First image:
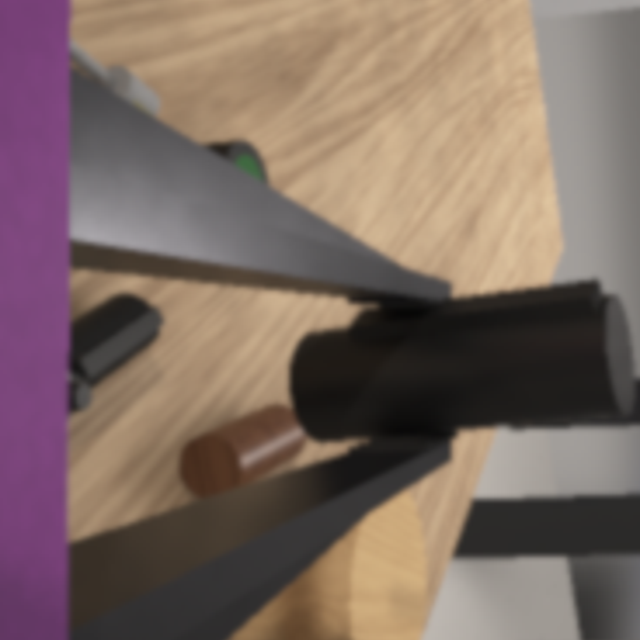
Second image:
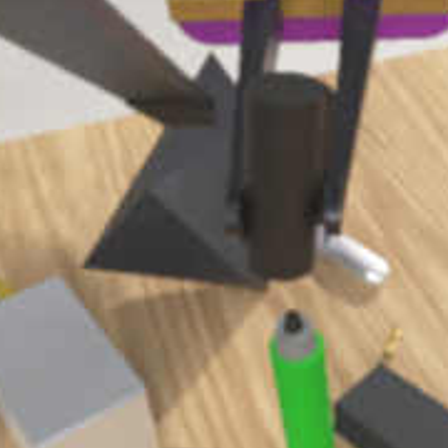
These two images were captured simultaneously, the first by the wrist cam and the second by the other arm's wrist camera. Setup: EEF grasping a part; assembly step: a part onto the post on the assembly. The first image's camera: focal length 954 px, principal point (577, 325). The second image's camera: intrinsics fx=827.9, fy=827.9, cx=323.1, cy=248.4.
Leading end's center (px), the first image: (318, 387)
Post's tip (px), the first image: (84, 397)
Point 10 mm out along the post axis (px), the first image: (150, 397)
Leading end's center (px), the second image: (281, 261)
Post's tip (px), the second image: (292, 314)
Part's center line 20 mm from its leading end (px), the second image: (282, 193)
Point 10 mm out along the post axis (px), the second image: (288, 289)
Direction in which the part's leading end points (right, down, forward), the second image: [-0.05, 0.81, 0.59]
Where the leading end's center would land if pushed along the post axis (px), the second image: (292, 341)
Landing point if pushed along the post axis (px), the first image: (124, 386)
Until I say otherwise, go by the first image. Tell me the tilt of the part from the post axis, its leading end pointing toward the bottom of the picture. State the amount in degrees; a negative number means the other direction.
6
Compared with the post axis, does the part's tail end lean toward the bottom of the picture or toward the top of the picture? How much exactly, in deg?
6° up
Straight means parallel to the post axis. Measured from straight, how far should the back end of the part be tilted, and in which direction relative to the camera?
9°, away from the camera
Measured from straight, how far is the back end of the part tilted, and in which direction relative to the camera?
9°, toward the camera
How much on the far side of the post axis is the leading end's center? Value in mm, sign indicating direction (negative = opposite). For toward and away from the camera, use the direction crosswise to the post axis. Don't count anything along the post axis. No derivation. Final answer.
10
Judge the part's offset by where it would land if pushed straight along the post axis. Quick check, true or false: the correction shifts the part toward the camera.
True
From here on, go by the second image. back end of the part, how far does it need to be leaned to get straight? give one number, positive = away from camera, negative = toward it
-7°
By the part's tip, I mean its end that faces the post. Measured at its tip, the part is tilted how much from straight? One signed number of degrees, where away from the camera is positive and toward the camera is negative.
-7°
